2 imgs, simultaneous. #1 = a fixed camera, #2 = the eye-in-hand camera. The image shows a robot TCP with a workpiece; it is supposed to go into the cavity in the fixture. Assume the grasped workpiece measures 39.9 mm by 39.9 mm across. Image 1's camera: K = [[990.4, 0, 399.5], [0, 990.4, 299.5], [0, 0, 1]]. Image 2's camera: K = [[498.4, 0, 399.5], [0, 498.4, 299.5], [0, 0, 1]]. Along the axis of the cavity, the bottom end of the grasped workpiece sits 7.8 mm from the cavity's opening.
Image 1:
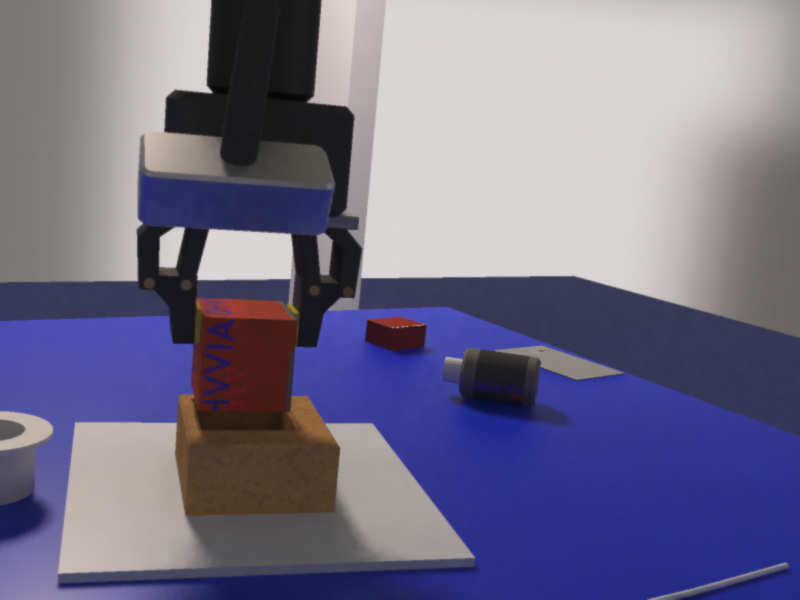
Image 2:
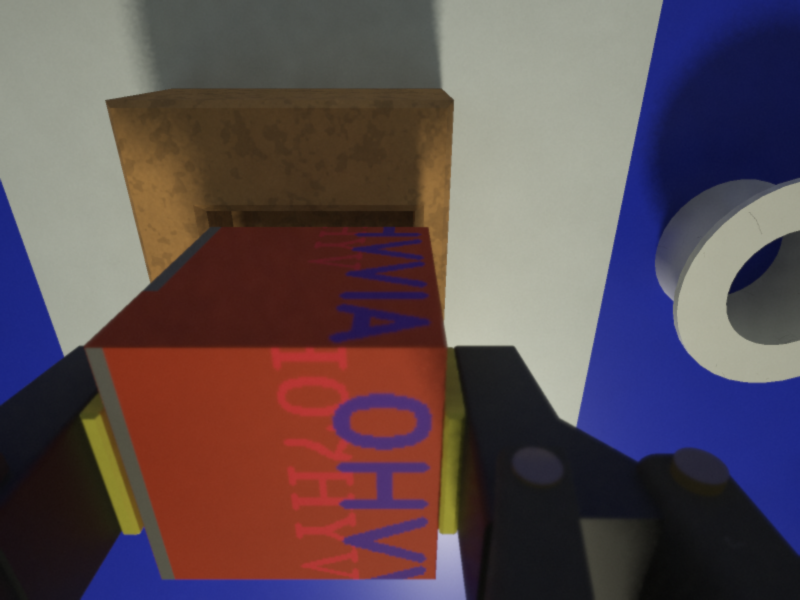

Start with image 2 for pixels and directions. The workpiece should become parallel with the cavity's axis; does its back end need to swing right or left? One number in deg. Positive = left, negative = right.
0
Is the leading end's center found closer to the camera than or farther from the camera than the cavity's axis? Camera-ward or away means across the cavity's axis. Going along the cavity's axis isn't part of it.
Closer
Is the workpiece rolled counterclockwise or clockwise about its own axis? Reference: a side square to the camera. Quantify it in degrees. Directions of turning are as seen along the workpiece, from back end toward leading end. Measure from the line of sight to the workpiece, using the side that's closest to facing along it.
Counterclockwise, 17 degrees
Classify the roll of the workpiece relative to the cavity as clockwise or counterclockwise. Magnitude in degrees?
0 degrees
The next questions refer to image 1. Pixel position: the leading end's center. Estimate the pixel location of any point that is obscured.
x=239, y=397
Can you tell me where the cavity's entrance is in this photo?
x=244, y=414
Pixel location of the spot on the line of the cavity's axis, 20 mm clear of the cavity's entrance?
x=247, y=371
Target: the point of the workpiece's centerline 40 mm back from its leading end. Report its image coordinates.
x=245, y=311
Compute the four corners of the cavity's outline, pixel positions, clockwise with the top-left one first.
x=194, y=399, x=283, y=400, x=298, y=429, x=202, y=429
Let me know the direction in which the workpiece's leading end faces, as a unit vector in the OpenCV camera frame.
[-0.10, 0.98, 0.19]
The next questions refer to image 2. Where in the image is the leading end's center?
x=326, y=322
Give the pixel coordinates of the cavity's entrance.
x=317, y=307
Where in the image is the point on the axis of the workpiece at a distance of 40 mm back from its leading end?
x=286, y=472
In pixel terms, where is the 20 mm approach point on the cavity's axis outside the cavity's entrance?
x=300, y=358
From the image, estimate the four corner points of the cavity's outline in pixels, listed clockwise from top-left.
x=203, y=213, x=415, y=213, x=412, y=386, x=234, y=386
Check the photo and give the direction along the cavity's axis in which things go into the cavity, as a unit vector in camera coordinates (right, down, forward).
[0.00, -0.45, 0.89]
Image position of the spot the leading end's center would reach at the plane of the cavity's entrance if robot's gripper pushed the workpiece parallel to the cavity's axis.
x=331, y=304
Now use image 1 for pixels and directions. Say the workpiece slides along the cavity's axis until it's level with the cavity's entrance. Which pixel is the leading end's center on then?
x=238, y=414
